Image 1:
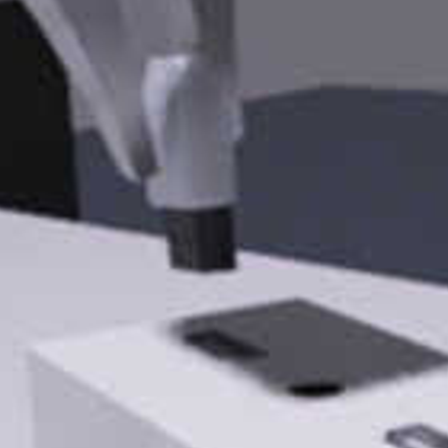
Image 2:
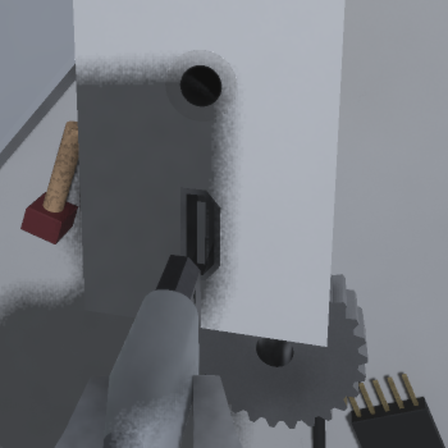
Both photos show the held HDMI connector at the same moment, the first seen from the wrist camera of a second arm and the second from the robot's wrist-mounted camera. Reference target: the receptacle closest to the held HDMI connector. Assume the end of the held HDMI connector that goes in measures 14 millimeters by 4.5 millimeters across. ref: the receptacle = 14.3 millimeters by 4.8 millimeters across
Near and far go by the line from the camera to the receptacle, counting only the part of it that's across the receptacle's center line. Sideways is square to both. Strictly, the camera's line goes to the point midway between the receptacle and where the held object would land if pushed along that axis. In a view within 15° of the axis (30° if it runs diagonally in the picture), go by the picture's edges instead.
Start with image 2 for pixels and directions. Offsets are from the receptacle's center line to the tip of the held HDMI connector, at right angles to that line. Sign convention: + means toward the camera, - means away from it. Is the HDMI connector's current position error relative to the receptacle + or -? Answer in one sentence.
The error is -.
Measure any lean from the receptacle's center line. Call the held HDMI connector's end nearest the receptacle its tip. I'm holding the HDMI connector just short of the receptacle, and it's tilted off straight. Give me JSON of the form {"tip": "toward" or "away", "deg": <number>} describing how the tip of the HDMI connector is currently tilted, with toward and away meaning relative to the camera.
{"tip": "toward", "deg": 5.4}
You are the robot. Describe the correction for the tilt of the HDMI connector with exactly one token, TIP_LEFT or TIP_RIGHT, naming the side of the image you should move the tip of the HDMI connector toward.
TIP_RIGHT
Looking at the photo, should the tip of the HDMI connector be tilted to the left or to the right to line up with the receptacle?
To the right.
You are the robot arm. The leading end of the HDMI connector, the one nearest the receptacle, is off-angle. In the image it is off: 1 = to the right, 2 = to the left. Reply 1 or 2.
2
